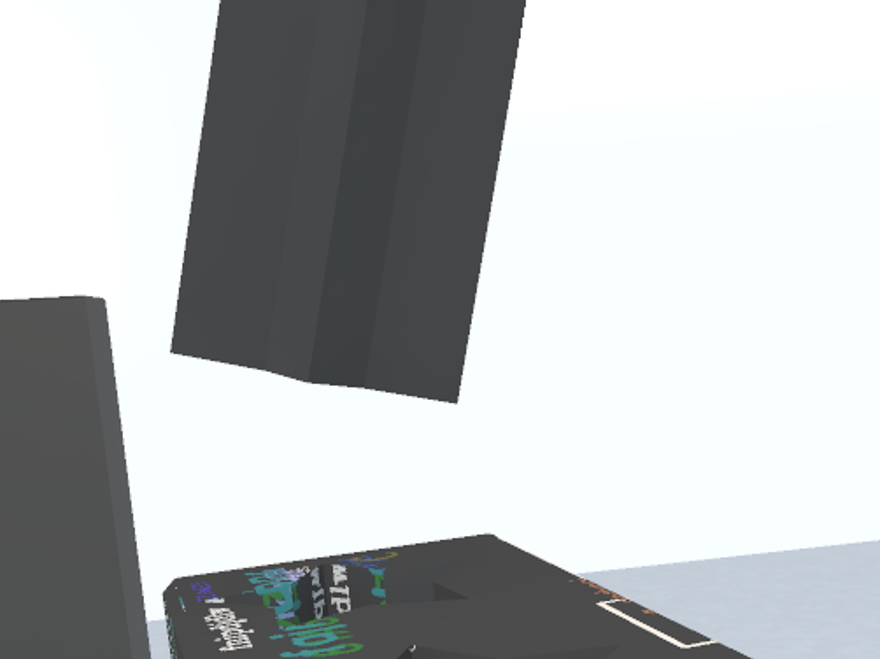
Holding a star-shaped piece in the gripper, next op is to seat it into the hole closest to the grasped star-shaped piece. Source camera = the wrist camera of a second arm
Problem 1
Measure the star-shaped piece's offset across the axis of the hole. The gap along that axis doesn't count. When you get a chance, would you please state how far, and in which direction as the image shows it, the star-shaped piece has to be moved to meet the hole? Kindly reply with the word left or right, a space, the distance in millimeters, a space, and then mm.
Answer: right 1.1 mm
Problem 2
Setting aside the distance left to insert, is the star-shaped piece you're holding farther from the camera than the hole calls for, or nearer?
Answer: Farther
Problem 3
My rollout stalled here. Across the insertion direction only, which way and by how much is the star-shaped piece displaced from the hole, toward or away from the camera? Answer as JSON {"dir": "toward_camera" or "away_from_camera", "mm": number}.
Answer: {"dir": "away_from_camera", "mm": 10.4}
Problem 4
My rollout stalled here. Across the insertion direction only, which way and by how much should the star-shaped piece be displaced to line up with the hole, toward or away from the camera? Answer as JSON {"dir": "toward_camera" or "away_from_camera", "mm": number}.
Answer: {"dir": "toward_camera", "mm": 10.4}
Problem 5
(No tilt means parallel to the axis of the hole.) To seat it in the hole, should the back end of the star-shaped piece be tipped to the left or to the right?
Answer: left
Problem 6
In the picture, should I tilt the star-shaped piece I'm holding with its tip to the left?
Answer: No
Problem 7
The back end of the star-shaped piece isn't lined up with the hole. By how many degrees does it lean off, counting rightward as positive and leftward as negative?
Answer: +15°
